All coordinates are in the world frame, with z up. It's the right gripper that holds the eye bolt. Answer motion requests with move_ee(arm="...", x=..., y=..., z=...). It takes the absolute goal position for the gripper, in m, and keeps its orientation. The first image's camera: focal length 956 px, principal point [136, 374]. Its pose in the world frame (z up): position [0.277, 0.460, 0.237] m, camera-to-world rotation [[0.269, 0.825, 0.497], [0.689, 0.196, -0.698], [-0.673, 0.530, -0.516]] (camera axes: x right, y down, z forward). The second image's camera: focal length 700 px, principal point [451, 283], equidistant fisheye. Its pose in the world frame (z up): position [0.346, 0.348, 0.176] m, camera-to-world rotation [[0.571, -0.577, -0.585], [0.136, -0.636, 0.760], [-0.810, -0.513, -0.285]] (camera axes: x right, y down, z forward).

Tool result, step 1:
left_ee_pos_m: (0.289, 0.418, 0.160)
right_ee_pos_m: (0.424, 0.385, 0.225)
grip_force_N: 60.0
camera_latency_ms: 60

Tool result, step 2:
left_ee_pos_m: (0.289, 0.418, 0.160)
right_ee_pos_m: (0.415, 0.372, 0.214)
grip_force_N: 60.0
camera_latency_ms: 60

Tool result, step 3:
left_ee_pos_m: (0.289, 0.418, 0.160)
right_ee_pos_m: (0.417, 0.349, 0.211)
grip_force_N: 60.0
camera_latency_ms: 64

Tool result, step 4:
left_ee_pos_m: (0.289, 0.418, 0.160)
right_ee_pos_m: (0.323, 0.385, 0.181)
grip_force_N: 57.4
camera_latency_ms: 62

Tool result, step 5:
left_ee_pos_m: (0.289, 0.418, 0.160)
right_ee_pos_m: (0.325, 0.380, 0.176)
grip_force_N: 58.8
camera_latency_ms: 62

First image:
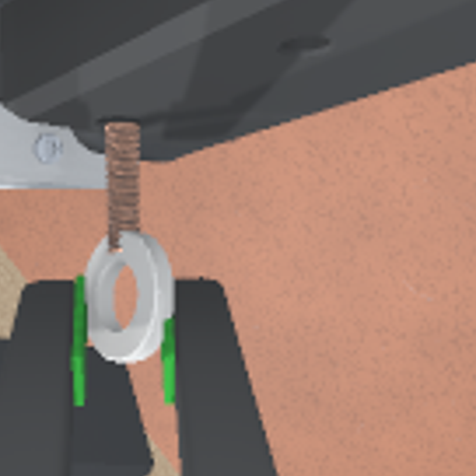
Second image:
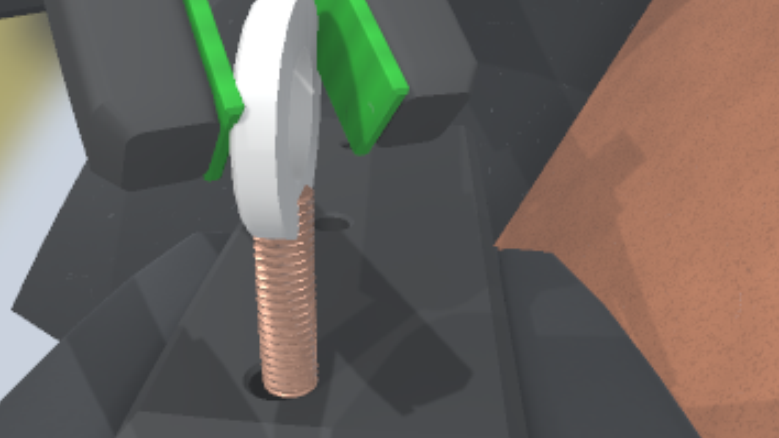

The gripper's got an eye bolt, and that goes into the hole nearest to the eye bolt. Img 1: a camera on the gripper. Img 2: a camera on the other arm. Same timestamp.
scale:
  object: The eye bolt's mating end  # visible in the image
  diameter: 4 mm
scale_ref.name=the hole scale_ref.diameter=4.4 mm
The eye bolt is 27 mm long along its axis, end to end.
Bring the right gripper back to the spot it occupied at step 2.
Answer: move_ee(arm="right", x=0.415, y=0.372, z=0.214)
